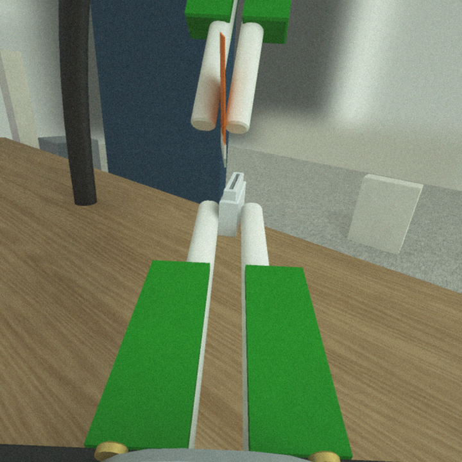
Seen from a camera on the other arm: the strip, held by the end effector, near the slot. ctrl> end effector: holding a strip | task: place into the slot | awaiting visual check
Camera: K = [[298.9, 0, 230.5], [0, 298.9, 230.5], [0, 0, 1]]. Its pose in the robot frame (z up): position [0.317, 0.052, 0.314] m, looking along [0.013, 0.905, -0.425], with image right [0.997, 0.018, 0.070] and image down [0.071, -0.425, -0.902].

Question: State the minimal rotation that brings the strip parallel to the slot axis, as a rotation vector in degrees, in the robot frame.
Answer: [-9, 3, 0]
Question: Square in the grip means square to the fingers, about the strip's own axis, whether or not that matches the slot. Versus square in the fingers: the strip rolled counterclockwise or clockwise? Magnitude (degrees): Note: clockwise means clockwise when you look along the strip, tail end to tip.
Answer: 14 deg counterclockwise
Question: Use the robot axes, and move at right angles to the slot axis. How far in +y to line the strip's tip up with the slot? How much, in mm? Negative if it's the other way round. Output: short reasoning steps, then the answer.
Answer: Move right ≈ 6.3 mm, along [1.00, 0.01, 0.01]
Move away from the camera ≈ 4.6 mm, along [-0.01, 1.00, 0.05]
y: 6.3 × 0.01 + 4.6 × 1.0 = 4.7 mm
Answer: 4.7
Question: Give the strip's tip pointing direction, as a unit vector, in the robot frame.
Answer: [0.06, 0.20, -0.98]
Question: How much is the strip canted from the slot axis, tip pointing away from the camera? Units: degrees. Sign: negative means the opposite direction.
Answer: 9
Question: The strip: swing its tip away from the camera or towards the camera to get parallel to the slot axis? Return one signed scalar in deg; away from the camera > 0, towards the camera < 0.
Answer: -9
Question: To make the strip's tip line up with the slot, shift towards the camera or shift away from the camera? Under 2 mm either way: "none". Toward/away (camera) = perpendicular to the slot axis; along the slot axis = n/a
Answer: away
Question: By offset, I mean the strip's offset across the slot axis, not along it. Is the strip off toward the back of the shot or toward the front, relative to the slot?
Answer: Toward the front
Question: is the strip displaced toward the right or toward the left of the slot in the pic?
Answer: toward the left
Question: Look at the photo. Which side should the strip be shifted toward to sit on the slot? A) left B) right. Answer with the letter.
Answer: B
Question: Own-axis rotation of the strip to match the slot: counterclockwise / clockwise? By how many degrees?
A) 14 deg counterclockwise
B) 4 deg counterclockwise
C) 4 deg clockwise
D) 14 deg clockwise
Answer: D
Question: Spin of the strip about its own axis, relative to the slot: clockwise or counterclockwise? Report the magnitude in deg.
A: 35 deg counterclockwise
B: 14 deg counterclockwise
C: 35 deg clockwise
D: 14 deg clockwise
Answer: B
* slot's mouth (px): [234, 180]
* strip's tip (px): [223, 155]
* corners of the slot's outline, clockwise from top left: [236, 172], [239, 173], [232, 189], [228, 188]
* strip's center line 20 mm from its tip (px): [222, 112]
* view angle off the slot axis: 72 deg
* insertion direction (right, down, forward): [-0.06, 0.88, 0.47]
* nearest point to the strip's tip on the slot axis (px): [236, 154]
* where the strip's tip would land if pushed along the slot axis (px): [222, 182]
